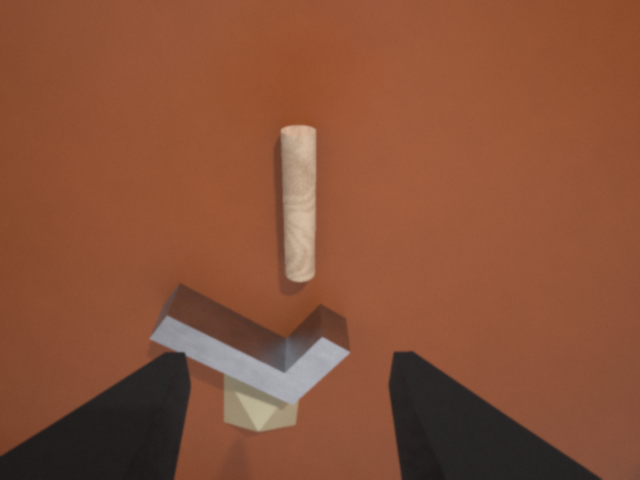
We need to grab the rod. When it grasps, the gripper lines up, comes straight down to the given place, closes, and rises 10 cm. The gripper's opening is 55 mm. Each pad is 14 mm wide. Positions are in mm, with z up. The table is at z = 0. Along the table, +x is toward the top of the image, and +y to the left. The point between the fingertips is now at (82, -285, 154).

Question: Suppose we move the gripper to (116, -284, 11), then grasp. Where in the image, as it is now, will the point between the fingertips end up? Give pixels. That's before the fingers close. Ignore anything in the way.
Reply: (292, 101)

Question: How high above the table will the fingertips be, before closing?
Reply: 11 mm

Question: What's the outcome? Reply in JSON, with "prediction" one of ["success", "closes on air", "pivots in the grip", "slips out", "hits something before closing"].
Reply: {"prediction": "closes on air"}

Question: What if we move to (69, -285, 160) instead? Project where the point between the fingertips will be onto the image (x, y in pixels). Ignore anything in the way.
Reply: (291, 417)

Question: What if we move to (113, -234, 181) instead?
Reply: (0, 368)

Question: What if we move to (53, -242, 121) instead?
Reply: (178, 354)

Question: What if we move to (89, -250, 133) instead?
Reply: (176, 300)

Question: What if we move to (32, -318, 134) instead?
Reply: (387, 417)

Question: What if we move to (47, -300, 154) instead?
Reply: (342, 444)

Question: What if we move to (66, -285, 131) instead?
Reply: (293, 349)
